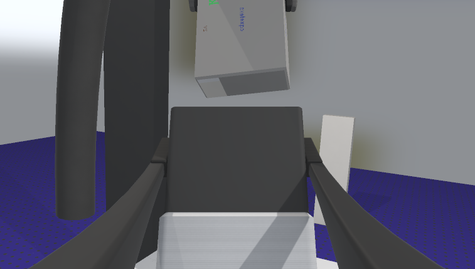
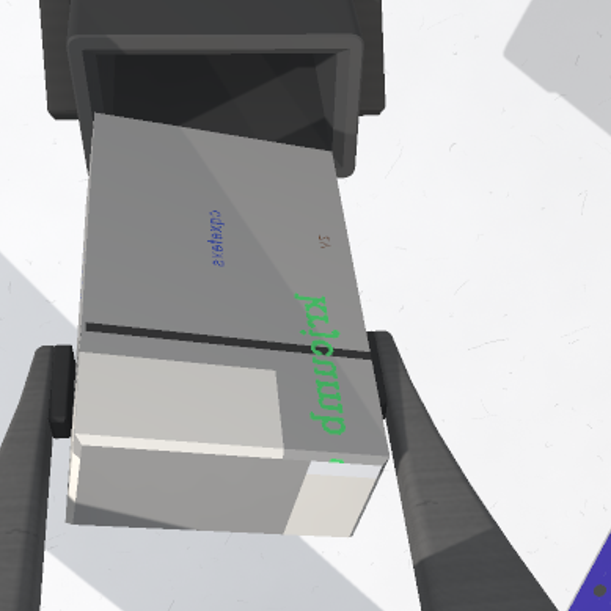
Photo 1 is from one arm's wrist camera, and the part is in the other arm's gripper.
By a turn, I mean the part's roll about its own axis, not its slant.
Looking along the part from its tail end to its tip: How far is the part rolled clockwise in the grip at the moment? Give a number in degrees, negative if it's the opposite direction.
12

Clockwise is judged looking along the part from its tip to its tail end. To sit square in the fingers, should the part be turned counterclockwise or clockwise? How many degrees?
12° clockwise

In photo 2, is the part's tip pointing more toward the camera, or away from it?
Away
